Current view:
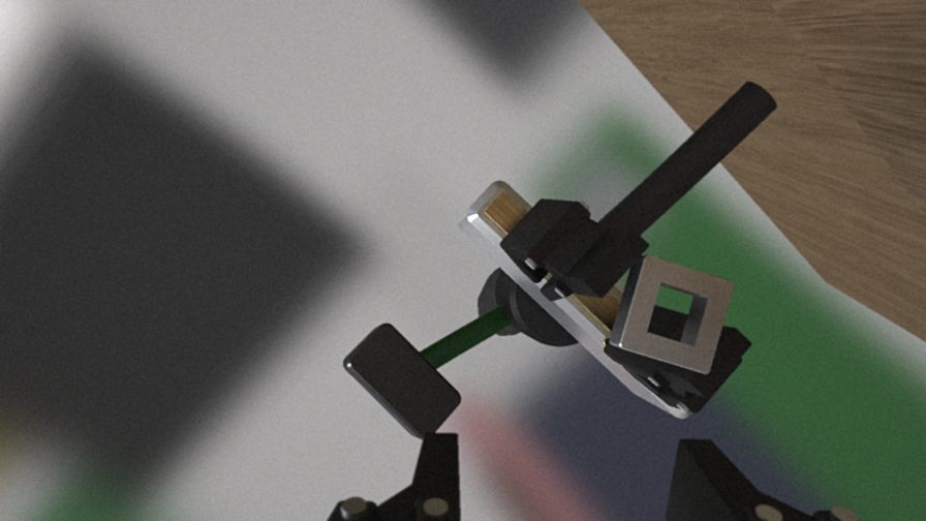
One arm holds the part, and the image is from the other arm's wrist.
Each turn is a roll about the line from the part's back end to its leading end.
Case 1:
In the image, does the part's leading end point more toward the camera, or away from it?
Toward

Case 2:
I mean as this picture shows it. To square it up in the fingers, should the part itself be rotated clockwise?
Yes

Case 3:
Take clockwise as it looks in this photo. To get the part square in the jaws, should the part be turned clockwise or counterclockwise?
Clockwise

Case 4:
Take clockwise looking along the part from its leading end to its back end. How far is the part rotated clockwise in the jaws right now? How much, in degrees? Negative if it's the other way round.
-26
